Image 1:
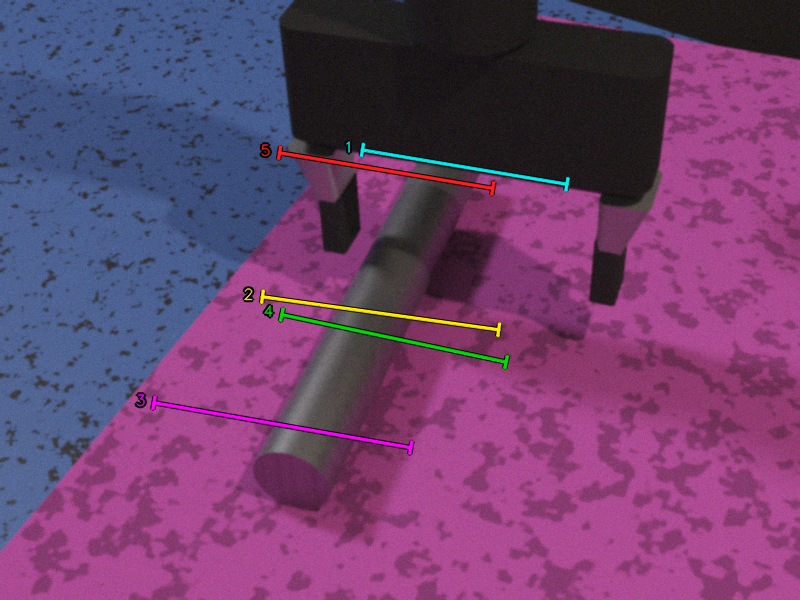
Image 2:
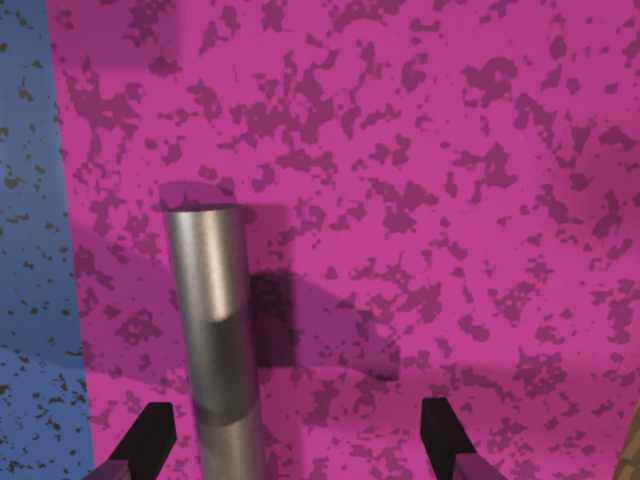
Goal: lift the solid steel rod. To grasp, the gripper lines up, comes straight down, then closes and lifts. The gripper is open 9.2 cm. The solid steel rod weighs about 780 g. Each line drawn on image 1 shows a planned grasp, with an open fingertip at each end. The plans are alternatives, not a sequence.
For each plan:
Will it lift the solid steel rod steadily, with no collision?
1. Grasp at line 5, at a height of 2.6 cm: No.
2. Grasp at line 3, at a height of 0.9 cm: No.
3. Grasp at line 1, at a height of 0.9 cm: No.
